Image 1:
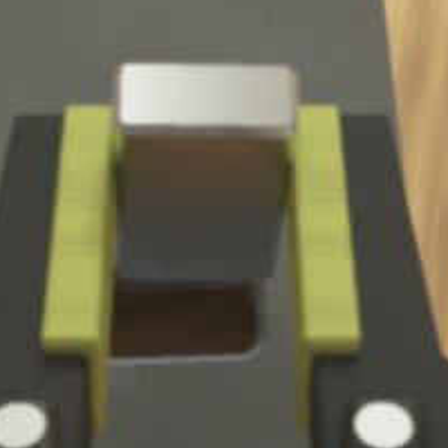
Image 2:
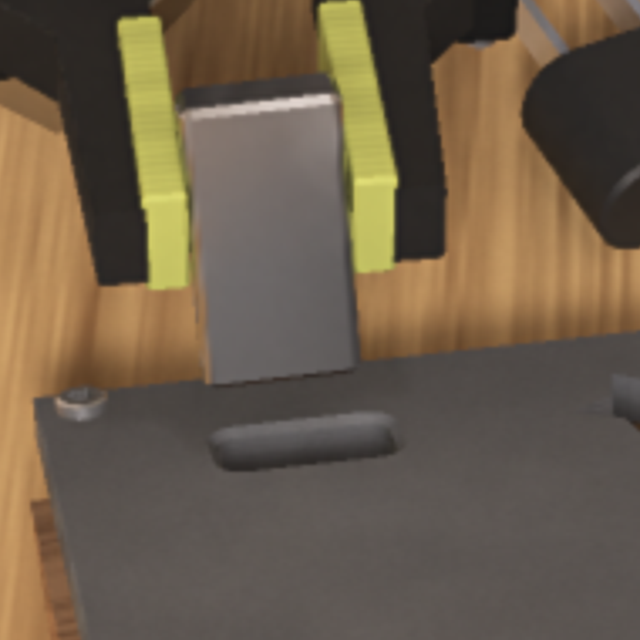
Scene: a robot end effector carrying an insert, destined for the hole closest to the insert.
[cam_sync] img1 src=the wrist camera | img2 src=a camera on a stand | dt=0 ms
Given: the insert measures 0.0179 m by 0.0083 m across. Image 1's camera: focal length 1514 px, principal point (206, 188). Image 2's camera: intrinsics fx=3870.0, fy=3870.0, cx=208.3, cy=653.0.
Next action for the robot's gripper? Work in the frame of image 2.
Twist the insert 2 deg anticlockwise, as seen from its tail end. Move the insert 2 mm to the right and 3 mm further from the camera. Then guide it straight in.

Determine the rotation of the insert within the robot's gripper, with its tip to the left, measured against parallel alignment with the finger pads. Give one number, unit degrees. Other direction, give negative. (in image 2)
-2
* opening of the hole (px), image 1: (173, 312)
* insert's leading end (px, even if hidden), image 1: (196, 250)
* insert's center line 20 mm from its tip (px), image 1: (202, 164)
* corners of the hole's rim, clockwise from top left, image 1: (89, 274), (255, 268), (260, 351), (89, 357)
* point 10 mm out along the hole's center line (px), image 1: (173, 278)
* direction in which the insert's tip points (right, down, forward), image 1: [-0.03, 0.48, 0.87]
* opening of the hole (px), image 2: (306, 441)
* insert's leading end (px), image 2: (280, 368)
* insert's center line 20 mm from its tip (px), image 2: (267, 205)
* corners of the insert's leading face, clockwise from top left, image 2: (207, 364), (348, 347), (355, 372), (212, 388)
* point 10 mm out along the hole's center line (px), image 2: (301, 362)
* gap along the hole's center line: 11 mm
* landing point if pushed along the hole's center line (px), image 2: (286, 455)
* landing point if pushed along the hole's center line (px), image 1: (196, 288)

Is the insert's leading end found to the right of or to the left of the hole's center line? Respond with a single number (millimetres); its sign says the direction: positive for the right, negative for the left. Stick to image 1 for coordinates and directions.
3

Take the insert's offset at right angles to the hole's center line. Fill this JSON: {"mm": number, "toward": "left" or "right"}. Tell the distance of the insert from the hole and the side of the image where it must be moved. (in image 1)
{"mm": 3, "toward": "left"}

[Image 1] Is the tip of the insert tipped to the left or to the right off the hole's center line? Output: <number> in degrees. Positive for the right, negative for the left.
-1

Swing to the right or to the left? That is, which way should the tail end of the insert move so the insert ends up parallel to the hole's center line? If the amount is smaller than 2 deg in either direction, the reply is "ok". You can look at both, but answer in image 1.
ok
